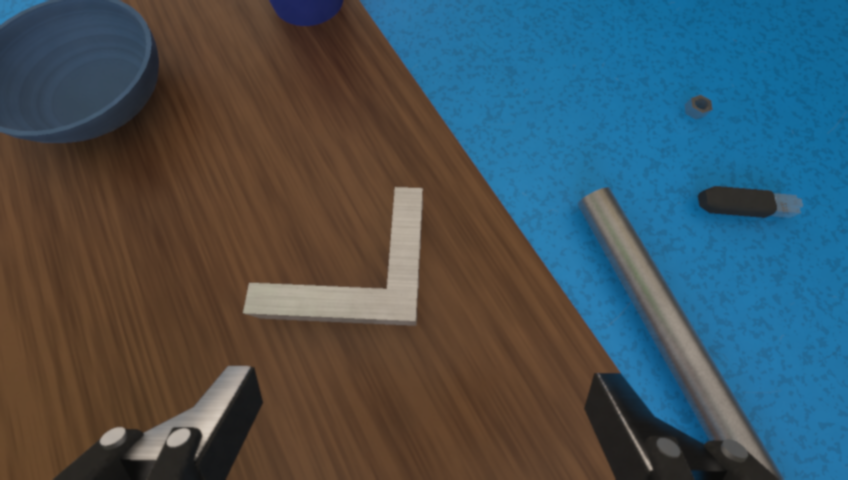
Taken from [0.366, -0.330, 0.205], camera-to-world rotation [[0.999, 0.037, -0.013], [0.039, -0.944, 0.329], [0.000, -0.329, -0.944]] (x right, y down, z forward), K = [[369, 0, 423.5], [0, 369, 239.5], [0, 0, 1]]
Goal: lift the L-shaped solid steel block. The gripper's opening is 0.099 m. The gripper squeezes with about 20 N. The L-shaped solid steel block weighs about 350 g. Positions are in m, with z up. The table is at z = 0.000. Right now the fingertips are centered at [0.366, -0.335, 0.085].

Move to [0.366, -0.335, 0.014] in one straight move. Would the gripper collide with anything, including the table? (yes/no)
no

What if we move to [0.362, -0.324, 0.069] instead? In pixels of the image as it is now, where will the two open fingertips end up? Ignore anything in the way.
[273, 347] and [552, 352]

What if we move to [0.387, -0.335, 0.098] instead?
[318, 390] and [689, 397]

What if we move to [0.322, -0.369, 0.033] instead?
[192, 464] and [435, 469]

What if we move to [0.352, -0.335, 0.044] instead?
[268, 379] and [510, 383]
